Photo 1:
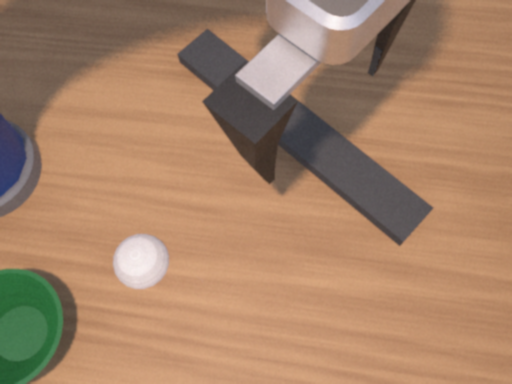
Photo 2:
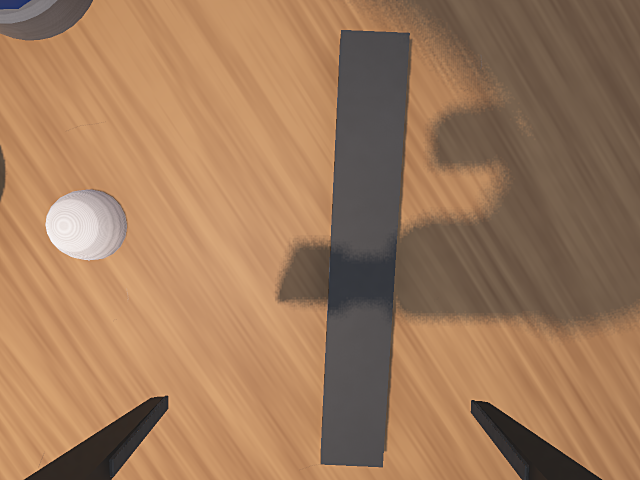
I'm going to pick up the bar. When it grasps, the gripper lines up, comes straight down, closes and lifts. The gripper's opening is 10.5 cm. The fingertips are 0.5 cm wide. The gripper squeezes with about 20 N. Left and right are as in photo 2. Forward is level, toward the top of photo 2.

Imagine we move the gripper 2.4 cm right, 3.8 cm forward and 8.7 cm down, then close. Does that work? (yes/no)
yes
